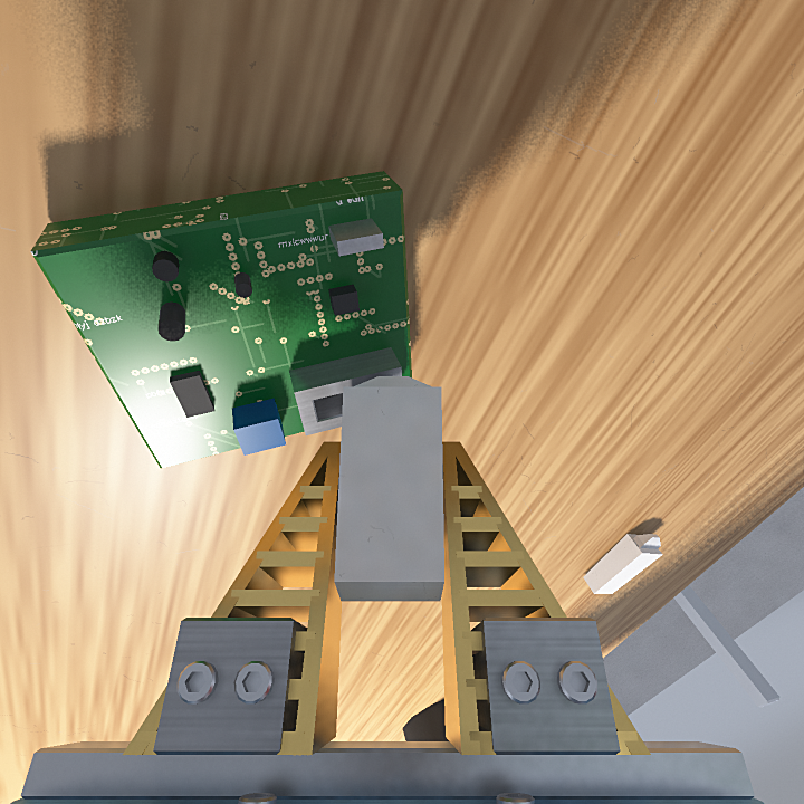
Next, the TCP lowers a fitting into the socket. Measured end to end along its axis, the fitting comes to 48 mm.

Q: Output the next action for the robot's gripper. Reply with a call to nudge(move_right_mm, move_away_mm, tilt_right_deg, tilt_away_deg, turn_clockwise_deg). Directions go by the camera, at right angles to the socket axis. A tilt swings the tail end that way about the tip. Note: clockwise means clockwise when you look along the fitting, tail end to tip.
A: nudge(-10.9, 3.2, 20, -6, -2)
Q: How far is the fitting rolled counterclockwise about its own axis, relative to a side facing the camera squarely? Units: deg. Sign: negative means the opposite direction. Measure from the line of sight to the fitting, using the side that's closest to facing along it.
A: 1
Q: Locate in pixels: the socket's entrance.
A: [352, 402]
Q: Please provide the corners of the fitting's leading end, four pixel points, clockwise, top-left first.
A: [378, 376], [408, 376], [408, 383], [378, 383]
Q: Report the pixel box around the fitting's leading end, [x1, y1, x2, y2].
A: [378, 376, 408, 383]
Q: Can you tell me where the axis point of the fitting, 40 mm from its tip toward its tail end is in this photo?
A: [390, 545]
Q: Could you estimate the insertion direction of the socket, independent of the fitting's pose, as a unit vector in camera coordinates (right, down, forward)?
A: [-0.30, -0.63, 0.72]
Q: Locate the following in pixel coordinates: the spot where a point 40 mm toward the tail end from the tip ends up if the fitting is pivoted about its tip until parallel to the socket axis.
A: [459, 515]
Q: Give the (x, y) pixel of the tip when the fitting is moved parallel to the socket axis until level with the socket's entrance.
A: [390, 374]
